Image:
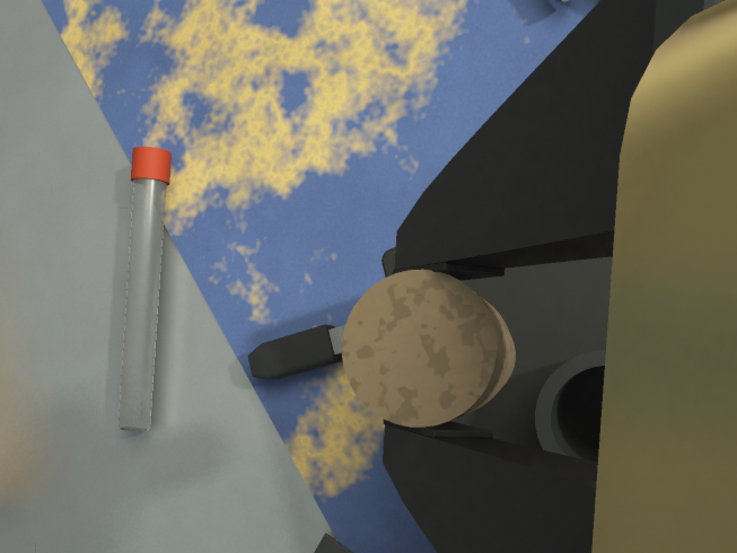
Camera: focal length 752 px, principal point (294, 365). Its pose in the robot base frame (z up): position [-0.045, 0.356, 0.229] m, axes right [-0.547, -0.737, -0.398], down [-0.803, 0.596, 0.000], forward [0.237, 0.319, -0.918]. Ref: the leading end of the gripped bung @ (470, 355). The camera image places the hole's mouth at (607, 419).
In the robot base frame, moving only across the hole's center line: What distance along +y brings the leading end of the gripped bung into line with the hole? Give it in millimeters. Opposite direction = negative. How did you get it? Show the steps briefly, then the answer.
Move right ≈ 24.4 mm, along [-0.60, -0.80, 0.00]
Move down in the image ≈ 13.0 mm, along [-0.80, 0.60, 0.00]
y: 24.4 × -0.8 + 13.0 × 0.6 = -11.7 mm
Final answer: -11.7
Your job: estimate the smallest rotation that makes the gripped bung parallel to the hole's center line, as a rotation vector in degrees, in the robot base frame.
[-1, -1, 0]
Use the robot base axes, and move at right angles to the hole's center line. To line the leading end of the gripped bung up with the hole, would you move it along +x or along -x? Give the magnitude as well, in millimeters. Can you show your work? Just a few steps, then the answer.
Move right ≈ 24.4 mm, along [-0.60, -0.80, 0.00]
Move down in the image ≈ 13.0 mm, along [-0.80, 0.60, 0.00]
x: 24.4 × -0.6 + 13.0 × -0.8 = -25.0 mm
Final answer: 25.0 mm -x
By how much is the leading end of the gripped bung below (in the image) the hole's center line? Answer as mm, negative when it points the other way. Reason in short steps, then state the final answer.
Tip at (470, 355), hole at (607, 419)
Gap along the axis ≈ 19.0 mm
Pushed straight in, it lands at (486, 356)
Its miss has a component of 61.5 px up in the image
Scale that way ≈ 4.73 px/mm
Offset = 61.5 / 4.73 = 13.0 mm
Final answer: -13.0
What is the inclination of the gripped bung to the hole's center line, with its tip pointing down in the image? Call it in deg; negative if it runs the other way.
1
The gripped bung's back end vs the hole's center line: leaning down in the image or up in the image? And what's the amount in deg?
1° up
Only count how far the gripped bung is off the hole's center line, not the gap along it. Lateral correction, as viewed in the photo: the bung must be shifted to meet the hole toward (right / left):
Right
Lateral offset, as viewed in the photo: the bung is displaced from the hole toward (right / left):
Left
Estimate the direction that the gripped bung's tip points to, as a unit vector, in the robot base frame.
[-0.01, 0.01, -1.00]
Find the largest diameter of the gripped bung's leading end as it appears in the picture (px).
88
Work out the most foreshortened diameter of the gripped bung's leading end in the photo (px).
87
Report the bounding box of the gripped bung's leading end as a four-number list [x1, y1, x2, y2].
[427, 312, 515, 399]
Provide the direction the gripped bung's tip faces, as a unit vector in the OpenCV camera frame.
[0.40, 0.01, 0.92]
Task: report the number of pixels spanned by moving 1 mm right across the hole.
5.3
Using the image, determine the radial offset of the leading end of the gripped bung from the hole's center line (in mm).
27.7
